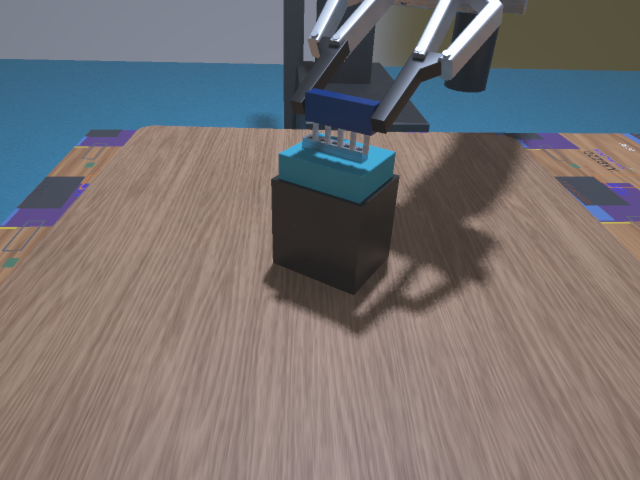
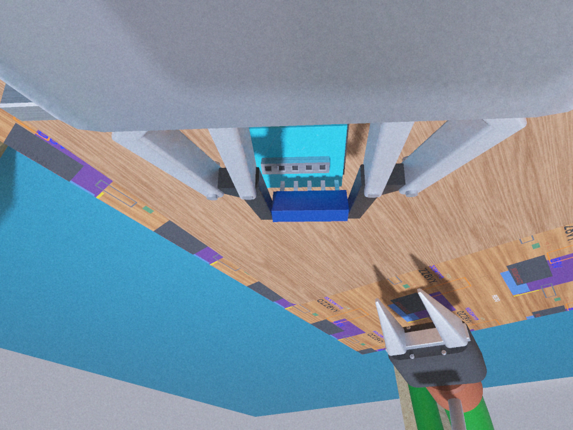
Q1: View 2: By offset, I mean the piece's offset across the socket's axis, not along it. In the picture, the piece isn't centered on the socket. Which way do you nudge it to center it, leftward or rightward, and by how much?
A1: Leftward, 8.5 mm
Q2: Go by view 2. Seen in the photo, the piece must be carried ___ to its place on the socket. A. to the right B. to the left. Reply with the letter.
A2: B
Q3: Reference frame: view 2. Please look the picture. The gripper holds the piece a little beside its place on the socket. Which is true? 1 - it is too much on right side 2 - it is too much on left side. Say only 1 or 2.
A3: 1
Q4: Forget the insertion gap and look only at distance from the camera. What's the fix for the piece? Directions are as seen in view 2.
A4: Move it toward the camera.
